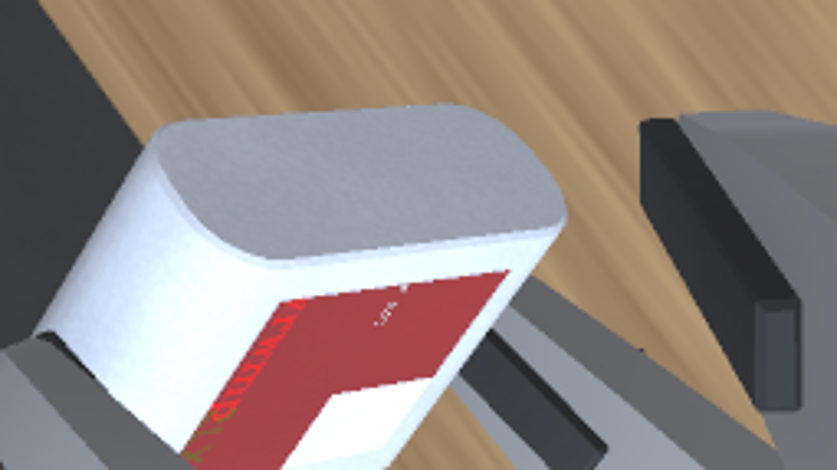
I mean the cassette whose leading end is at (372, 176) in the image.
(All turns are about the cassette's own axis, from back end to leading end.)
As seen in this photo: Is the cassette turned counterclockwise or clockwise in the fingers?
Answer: Clockwise
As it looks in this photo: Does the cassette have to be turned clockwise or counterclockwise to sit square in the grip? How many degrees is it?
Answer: Counterclockwise, 12 deg
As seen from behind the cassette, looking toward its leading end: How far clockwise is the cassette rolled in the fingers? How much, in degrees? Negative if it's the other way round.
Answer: -12
